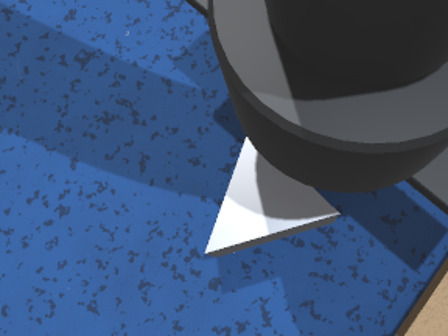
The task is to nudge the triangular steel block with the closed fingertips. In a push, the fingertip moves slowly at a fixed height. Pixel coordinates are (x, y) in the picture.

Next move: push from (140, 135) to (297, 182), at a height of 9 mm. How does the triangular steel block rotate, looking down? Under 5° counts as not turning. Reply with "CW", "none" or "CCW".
CW
